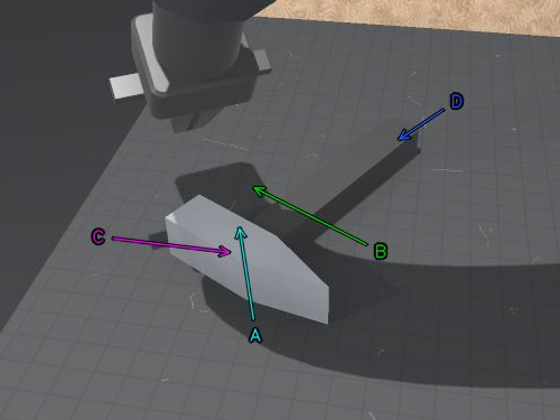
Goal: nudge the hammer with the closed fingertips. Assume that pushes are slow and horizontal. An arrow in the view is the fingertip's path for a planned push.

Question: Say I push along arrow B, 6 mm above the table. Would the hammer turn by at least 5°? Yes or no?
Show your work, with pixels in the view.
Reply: The push goes from [366, 244] to [254, 188].
In the view, it goes mostly left.
The center of mass is at [247, 247]. Projected to the push's height, it's at [248, 258].
The push's line passes above the center of mass.
Pushing left, above the center of mass, turns it counterclockwise.
Answer: Yes
